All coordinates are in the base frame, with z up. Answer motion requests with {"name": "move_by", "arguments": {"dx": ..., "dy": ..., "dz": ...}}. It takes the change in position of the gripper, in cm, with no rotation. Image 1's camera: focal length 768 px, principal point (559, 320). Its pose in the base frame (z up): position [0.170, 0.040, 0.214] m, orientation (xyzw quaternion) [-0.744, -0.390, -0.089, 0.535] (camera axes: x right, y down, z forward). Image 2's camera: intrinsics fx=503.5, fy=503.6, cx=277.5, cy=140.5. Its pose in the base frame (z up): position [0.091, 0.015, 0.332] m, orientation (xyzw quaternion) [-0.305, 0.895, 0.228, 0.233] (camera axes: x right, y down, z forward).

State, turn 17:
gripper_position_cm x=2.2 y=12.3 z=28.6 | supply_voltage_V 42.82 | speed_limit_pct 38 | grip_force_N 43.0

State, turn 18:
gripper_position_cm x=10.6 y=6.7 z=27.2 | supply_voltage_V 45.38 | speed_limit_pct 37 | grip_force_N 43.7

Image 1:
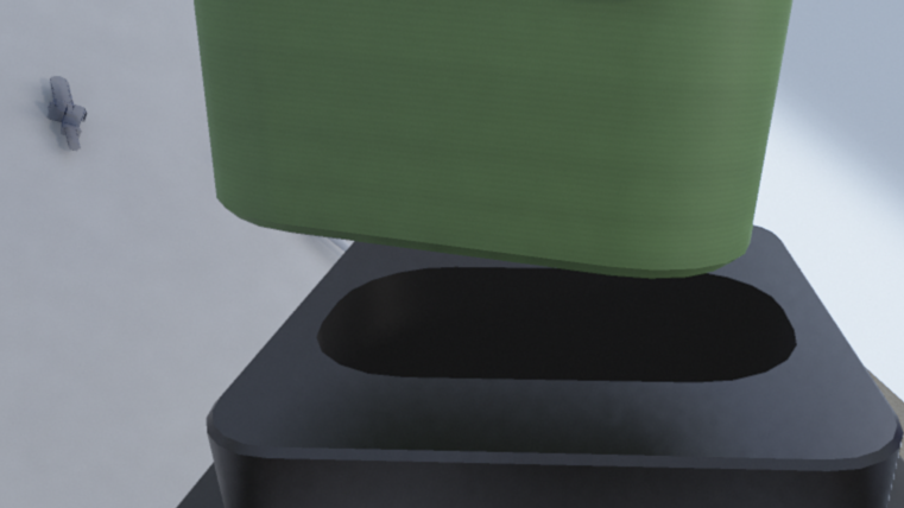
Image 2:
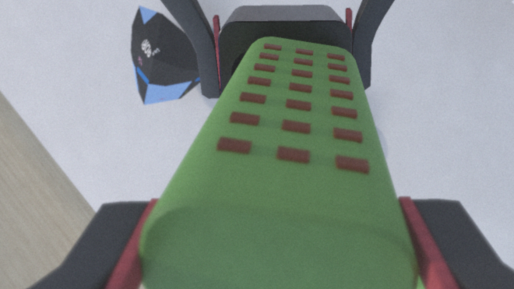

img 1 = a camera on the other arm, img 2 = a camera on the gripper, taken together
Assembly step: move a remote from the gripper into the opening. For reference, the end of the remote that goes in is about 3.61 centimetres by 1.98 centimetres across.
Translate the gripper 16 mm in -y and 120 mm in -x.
{"name": "move_by", "arguments": {"dx": -12.0, "dy": -1.6, "dz": 0.0}}
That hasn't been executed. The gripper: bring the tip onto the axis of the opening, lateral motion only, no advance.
{"name": "move_by", "arguments": {"dx": 0.1, "dy": 0.6, "dz": 0.2}}
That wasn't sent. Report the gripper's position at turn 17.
x=2.2 y=12.3 z=28.6
